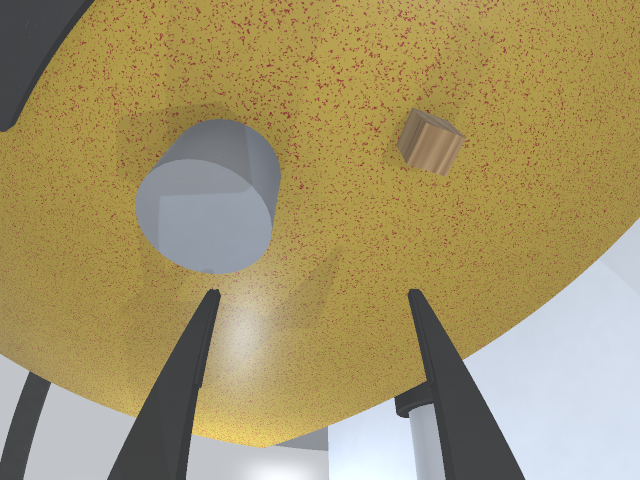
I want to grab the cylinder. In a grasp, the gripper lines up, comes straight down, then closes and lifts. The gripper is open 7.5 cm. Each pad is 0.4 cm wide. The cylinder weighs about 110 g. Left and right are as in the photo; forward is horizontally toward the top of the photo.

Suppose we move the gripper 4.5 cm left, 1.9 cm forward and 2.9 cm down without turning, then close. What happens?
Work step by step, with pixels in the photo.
Open fingertips: [136, 214] and [296, 210]
Their height above the table: 3.6 cm
Way in: clear.
The fingers overlap it by 0.6 cm from their tips.
Width at the pads: 6.1 cm
Once gripped, the pads press on it head-on.
Weight: about 110 g
Center of mass: [212, 196], 0.2 cm horizontally from the middle of where it's gripped
The pads can hold that.
Answer: It's held firmly, and lifts cleanly.

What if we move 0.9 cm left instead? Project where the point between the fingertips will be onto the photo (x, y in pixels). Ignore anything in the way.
[291, 293]

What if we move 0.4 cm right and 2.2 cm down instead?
[323, 253]

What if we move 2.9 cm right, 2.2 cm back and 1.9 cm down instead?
[374, 290]
